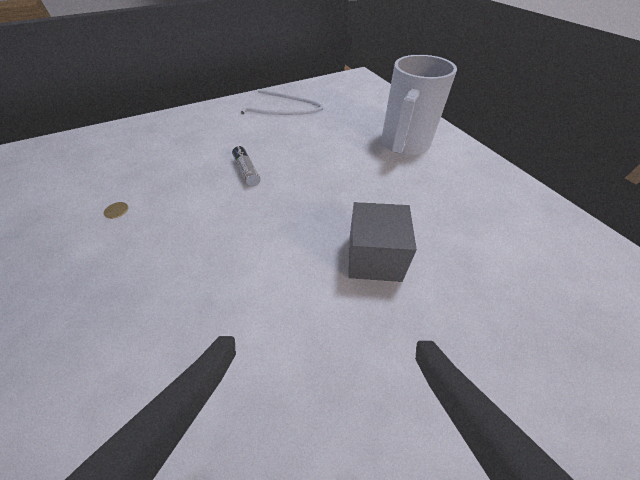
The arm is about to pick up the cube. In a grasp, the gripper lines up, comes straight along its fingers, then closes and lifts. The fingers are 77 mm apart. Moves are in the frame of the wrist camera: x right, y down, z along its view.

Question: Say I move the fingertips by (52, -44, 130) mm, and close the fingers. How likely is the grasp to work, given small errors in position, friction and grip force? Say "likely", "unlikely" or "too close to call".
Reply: likely

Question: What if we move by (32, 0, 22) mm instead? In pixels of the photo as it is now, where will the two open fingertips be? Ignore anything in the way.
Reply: (311, 330) and (464, 333)

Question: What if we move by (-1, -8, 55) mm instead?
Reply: (260, 300) and (383, 302)

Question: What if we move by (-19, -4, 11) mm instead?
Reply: (202, 329) and (367, 332)

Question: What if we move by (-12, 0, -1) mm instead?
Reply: (207, 348) and (389, 352)
